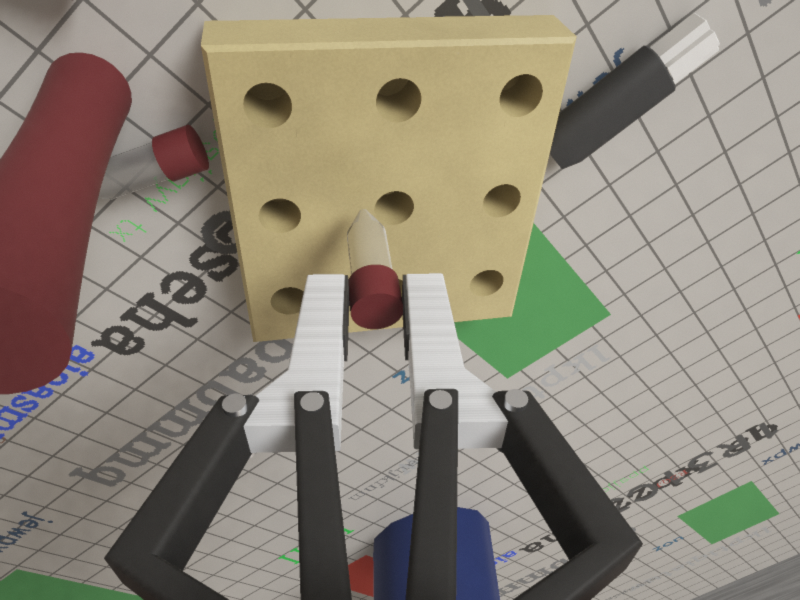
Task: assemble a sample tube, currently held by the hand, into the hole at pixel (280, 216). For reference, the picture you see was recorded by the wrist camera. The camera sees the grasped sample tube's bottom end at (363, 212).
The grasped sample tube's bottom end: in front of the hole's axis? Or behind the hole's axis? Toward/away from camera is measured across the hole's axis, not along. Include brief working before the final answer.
Tip at (363, 212), hole at (280, 216)
Gap along the axis ≈ 6.3 mm
Pushed straight in, it lands at (360, 200)
Its miss has a component of 5.0 px toward the viewer
Scale that way ≈ 2.83 px/mm
Offset = 5.0 / 2.83 = 1.8 mm
Answer: in front
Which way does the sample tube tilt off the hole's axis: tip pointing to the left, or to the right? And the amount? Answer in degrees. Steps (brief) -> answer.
Tip at (363, 212)
30 mm back along its center line: (373, 286)
If it were straight, that would be at (379, 279)
The difference has a component of 5.9 px to the left
At about 3.91 px/mm, that's 5.9 / 3.91 = 1.5 mm
Its rear end leans asin(1.5 / 30) = 3° that way, so its tip points to the right
Answer: right, 3°
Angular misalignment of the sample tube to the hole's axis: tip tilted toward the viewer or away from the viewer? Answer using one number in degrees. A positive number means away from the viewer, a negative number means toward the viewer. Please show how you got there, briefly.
If it were straight, the sample tube would be seen about 35° from end-on
It's seen about 39° from end-on
Its rear end leans 39 - 35 = 4° away from the viewer, so its tip points toward the viewer
Answer: -4
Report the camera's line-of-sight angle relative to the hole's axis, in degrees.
35°
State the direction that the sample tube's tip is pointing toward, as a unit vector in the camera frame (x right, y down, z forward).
[-0.13, -0.73, 0.67]
